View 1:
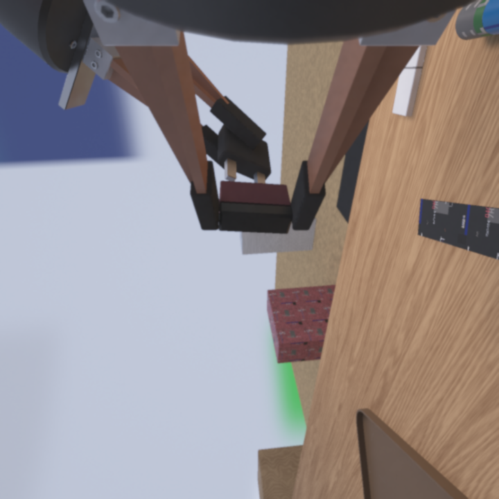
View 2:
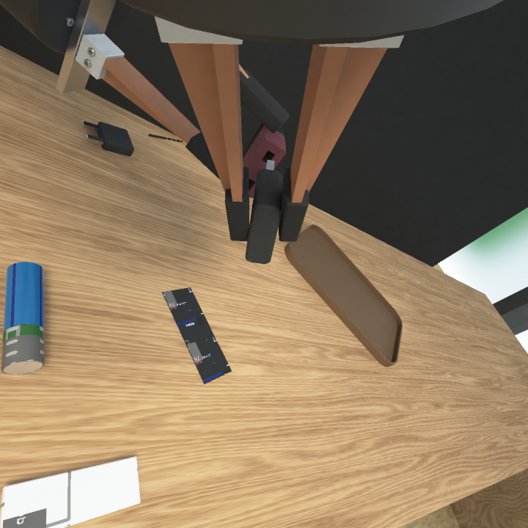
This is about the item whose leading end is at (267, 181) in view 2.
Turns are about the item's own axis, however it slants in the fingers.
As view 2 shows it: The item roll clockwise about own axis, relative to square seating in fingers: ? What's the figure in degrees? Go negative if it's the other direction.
+7

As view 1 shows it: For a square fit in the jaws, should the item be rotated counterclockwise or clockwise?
clockwise

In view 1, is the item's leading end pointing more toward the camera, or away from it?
toward

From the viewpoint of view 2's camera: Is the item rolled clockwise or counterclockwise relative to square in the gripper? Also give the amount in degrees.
7 degrees clockwise

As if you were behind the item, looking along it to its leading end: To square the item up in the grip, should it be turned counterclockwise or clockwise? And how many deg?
7 degrees counterclockwise
